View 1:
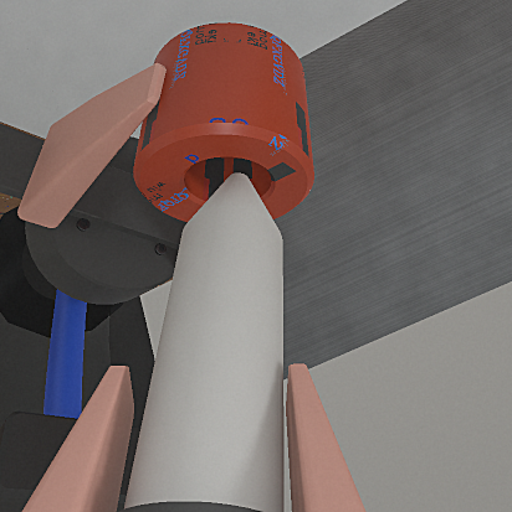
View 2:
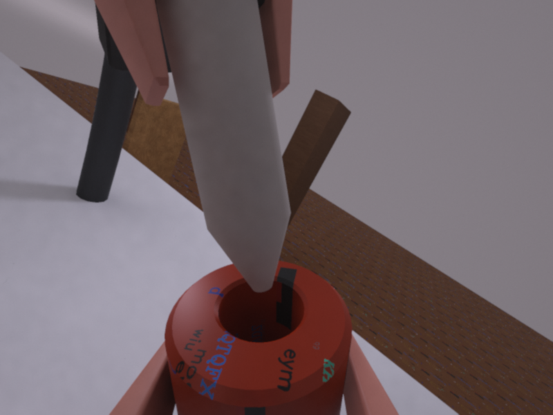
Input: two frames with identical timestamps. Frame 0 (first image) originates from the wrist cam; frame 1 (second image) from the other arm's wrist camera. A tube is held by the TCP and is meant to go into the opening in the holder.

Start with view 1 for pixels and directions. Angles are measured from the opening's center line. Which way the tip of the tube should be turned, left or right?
It should be turned to the left.

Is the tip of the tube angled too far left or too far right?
Too far right

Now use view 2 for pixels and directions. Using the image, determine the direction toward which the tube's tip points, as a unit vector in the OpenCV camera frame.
[0.16, 0.97, 0.21]

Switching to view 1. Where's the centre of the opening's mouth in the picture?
(227, 185)

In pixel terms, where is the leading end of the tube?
(238, 181)

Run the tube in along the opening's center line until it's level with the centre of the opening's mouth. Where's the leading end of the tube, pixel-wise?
(238, 176)

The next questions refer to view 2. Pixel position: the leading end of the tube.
(262, 286)

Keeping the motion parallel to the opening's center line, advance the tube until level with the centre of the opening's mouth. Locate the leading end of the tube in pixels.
(262, 290)

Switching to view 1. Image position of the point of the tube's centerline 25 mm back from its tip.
(231, 249)

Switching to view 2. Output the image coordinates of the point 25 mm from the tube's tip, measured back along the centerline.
(248, 212)

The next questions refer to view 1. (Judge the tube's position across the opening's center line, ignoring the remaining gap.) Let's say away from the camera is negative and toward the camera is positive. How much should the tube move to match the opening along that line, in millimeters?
-4.8 mm

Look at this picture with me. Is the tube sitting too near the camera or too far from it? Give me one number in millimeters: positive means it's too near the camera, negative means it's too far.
+4.8 mm

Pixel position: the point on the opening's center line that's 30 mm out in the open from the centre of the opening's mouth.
(224, 283)

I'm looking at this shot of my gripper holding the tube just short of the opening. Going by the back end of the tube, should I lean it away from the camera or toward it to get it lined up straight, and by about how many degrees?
Away from the camera, 13°

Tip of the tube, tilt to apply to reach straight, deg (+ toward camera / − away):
13°

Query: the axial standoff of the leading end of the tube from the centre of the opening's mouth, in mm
1.6

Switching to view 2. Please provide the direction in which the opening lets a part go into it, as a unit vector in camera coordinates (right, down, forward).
[-0.02, 0.93, 0.37]

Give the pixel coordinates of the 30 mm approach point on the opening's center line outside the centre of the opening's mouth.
(261, 212)

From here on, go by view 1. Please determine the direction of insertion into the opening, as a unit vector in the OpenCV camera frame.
[-0.02, -0.76, 0.64]

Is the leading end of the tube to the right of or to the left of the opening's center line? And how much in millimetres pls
3.1 mm right

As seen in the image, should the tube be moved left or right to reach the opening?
Left

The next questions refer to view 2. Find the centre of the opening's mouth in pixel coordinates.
(261, 303)

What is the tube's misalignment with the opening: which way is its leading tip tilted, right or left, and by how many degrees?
Right, 10 degrees

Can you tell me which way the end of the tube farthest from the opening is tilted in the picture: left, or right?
Left
